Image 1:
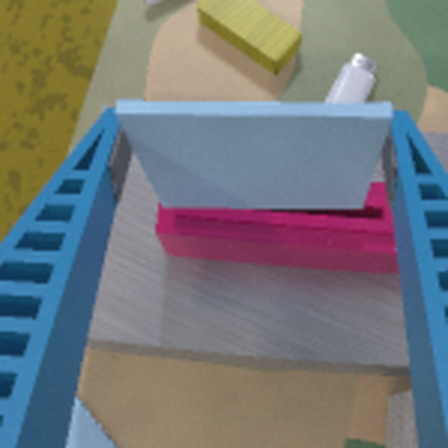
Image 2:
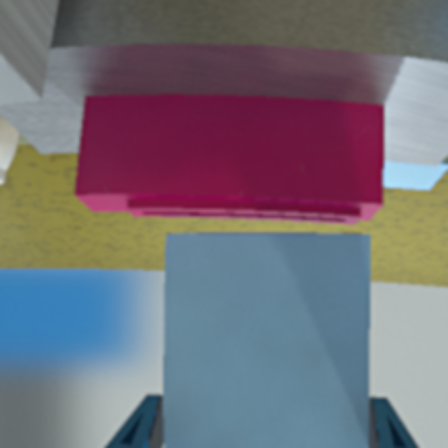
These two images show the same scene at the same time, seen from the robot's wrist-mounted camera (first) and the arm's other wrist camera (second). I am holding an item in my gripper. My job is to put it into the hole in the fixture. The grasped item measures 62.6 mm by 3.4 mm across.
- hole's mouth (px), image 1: (285, 206)
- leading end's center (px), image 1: (261, 203)
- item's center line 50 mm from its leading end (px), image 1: (256, 147)
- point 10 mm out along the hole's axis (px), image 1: (286, 196)
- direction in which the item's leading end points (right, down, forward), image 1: [0.01, 0.41, 0.91]
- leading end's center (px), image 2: (267, 233)
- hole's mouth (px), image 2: (243, 215)
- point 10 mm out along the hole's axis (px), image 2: (242, 246)
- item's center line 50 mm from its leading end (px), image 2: (265, 396)
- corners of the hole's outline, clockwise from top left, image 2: (141, 211), (346, 219), (344, 221), (144, 214)
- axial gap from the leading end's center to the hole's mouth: 5.7 mm
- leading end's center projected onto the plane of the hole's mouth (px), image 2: (268, 215)
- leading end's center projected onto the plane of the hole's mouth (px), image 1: (261, 208)
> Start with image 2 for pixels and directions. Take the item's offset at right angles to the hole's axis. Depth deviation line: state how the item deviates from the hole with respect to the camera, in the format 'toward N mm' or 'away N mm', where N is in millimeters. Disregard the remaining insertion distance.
toward 1.6 mm
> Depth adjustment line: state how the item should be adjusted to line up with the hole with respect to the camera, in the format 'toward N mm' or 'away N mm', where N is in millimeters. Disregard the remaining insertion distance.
away 1.6 mm
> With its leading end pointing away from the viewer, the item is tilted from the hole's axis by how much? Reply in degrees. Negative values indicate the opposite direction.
0.5
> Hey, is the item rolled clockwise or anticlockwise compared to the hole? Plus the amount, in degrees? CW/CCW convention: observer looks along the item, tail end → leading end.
anticlockwise, 3.7 degrees
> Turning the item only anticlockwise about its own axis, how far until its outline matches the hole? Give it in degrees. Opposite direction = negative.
-3.7
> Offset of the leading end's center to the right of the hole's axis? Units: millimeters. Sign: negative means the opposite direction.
7.5
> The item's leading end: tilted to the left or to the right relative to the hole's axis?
left
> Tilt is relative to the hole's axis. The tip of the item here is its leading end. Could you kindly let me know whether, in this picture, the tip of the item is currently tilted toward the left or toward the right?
The tip is tilted toward the left.
